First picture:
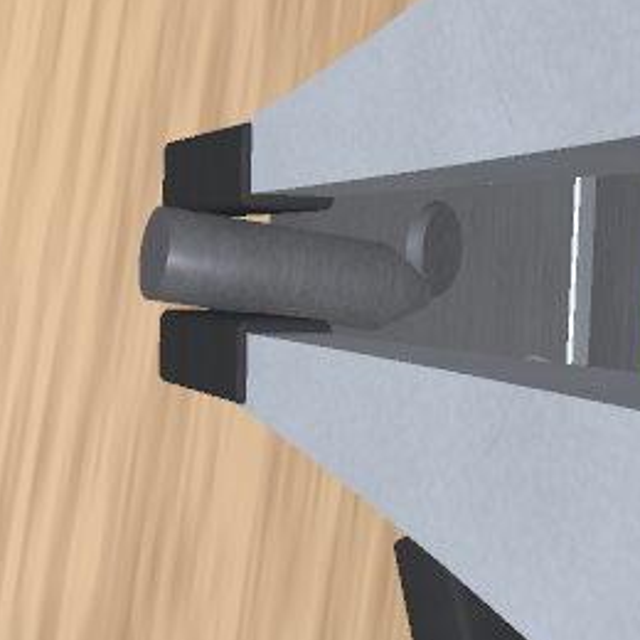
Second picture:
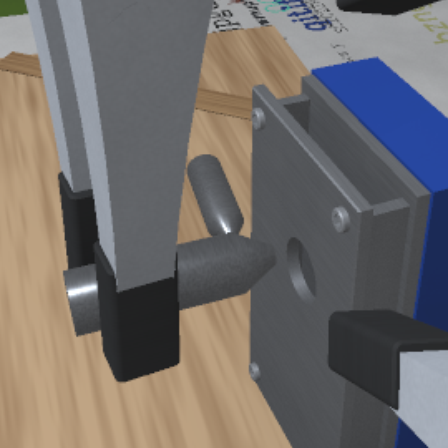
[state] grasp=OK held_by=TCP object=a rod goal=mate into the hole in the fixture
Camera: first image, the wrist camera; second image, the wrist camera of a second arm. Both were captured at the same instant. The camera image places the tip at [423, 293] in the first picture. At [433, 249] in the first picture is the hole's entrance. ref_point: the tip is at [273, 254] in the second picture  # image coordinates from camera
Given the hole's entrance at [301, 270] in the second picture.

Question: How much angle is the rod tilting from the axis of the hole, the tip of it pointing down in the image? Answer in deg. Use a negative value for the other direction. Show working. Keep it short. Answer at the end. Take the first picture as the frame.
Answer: Tip at [423, 293]
30 mm back along its center line: [231, 264]
If it were straight, that would be at [233, 283]
The difference has a component of 18.5 px up in the image
At about 7.33 px/mm, that's 18.5 / 7.33 = 2.5 mm
Its tail end leans asin(2.5 / 30) = 5° that way, so its tip points down in the image
Final answer: 5
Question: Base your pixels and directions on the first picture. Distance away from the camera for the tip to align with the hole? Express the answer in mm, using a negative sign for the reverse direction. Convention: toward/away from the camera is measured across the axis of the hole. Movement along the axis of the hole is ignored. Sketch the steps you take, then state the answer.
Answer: The first picture: tip at [423, 293], hole at [433, 249]
The second picture: tip at [273, 254], hole at [301, 270]
Let g be the gap along the axis, d the offset away from the first picture's camera, and s the offset downward in the first picture
s ≈ 6.8 mm
In the first picture it looks 0.8 mm out along the axis: 0.83 g + 0.56 d - 0.01 s = 0.8
In the second picture it looks -4.8 mm across the axis (down is positive): 0.7 d + 0.71 s = -4.8
Solving: g = 10.3 mm, d = -13.8 mm
Final answer: 13.8
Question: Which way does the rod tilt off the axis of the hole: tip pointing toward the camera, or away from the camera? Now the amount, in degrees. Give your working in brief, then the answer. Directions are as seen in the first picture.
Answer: If it were straight, the rod would be seen about 56° from end-on
It's seen about 59° from end-on
Its tail end leans 59 - 56 = 3° away from the camera, so its tip points toward the camera
Final answer: toward, 3°
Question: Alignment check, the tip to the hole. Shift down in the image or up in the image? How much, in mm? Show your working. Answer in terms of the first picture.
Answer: Tip at [423, 293], hole at [433, 249]
Gap along the axis ≈ 10.2 mm
Pushed straight in, it lands at [483, 297]
Its miss has a component of 44.5 px down in the image
Scale that way ≈ 6.54 px/mm
Offset = 44.5 / 6.54 = 6.8 mm
Final answer: up, 6.8 mm
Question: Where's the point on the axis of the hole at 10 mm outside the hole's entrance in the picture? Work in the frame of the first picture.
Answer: [377, 245]
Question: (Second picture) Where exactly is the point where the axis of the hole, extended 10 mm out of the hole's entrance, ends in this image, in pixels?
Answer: [259, 282]
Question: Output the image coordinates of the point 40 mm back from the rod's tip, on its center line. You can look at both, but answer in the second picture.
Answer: [76, 302]
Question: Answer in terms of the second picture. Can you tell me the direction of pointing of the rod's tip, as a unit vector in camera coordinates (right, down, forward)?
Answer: [0.94, -0.20, 0.29]
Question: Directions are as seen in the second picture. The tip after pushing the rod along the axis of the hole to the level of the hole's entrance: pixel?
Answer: [318, 242]
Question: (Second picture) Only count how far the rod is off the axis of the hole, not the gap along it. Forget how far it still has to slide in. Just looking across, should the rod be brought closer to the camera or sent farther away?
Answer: farther away
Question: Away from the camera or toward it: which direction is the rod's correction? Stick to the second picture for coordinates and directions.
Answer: Away from the camera.
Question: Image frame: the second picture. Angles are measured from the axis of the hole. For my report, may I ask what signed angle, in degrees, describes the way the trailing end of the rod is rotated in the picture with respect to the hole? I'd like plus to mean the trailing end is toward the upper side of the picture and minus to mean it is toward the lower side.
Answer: +2°
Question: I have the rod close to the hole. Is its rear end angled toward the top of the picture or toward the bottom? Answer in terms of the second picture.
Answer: Top
